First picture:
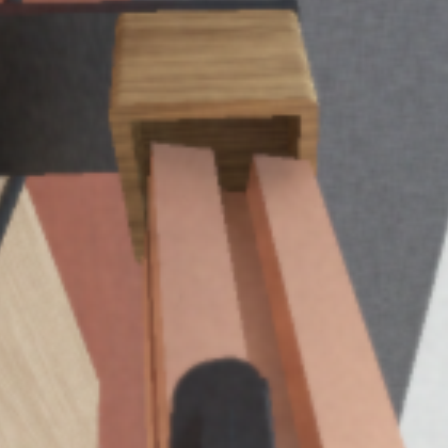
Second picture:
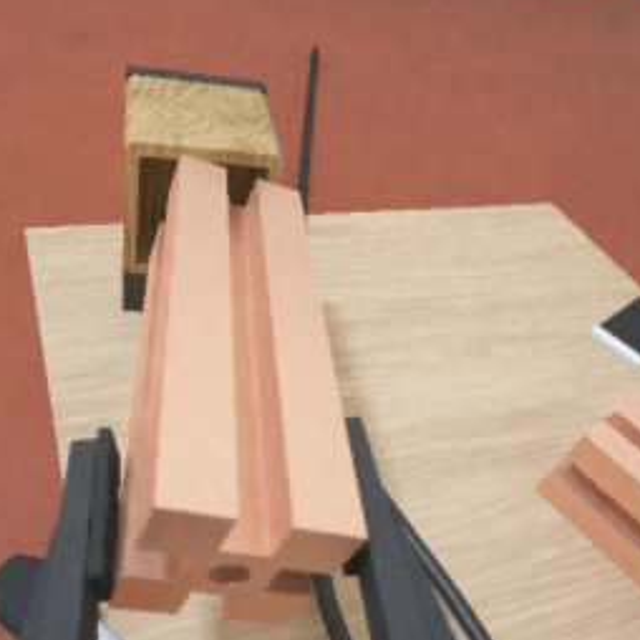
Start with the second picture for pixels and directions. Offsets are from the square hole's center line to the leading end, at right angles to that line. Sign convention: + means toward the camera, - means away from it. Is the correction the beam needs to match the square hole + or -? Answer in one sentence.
The correction is +.

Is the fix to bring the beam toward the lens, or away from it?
Toward the lens, 1.3 mm.

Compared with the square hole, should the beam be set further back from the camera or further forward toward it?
Further forward

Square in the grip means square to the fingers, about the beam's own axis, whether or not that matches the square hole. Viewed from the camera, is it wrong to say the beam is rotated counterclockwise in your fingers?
Yes

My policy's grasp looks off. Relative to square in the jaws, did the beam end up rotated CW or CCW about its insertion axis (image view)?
CW

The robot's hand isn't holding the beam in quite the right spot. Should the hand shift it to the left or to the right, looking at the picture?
It should shift it to the left.

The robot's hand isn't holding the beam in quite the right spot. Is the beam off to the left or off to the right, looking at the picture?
It's off to the right.

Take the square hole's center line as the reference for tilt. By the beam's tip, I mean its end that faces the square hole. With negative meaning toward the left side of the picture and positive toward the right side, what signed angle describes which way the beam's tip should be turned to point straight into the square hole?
-4.2°

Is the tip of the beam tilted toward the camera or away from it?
away

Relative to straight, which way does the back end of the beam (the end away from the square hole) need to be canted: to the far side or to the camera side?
Far side

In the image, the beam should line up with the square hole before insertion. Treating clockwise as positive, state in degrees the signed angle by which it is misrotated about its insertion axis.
+11.0°

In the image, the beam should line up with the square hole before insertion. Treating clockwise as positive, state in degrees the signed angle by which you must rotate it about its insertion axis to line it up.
-11.0°

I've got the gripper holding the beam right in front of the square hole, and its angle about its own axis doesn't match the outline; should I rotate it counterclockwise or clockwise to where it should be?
Rotate it 11.0° counterclockwise.
